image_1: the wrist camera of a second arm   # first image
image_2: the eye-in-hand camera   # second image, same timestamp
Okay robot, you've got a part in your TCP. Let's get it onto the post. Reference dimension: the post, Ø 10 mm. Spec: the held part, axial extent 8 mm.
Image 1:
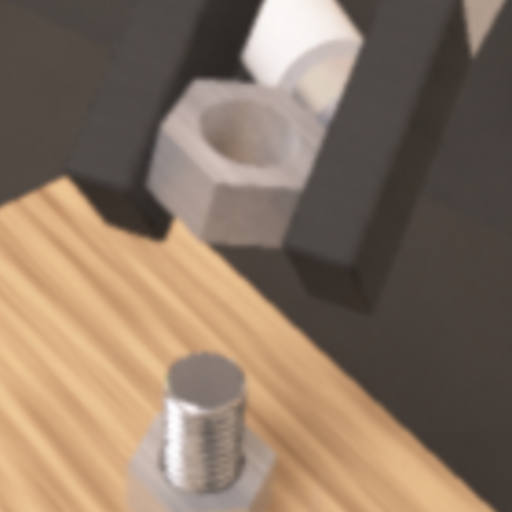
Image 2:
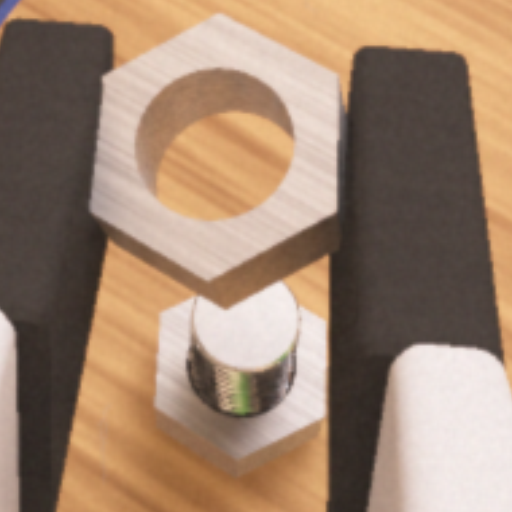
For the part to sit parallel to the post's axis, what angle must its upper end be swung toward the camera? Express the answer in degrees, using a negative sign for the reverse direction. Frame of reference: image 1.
+1
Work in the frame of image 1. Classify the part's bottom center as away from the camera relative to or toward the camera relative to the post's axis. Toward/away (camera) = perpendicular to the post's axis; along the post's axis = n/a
toward
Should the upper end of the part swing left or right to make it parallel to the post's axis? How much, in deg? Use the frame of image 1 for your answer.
10 deg left
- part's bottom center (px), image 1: (232, 193)
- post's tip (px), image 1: (205, 380)
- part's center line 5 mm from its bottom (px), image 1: (242, 158)
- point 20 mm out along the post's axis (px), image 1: (211, 259)
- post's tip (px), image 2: (246, 317)
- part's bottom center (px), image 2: (230, 182)
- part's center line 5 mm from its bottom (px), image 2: (221, 160)
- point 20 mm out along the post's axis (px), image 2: (253, 238)
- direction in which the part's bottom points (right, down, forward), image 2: [0.19, 0.34, 0.92]
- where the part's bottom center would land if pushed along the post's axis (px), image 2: (223, 314)
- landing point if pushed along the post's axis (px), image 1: (220, 386)
